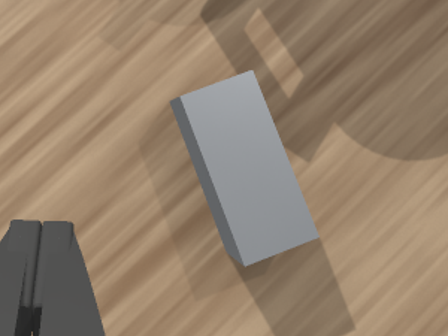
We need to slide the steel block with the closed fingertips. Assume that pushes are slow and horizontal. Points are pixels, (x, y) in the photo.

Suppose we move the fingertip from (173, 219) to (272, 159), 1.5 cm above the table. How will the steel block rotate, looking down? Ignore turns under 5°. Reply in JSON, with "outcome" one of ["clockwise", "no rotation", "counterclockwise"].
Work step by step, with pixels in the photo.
In the photo, it goes mostly right.
The center of mass is at (238, 164).
The push's line passes below the center of mass.
Pushing right, below the center of mass, turns it counterclockwise.
Answer: {"outcome": "counterclockwise"}
